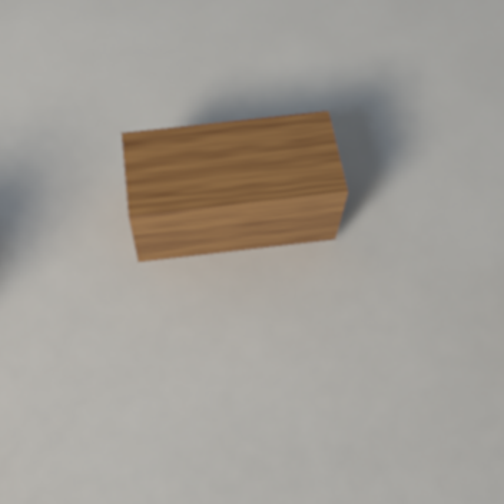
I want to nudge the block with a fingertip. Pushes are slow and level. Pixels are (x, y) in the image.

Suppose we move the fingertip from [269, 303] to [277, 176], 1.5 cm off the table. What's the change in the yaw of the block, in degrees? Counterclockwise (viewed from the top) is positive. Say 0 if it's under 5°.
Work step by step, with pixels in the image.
In the image, it goes mostly up.
The center of mass is at [231, 187]. Projected to the push's height, it's at [231, 193].
The push's line passes right of the center of mass.
Pushing up, right of the center of mass, turns it counterclockwise.
Answer: 39
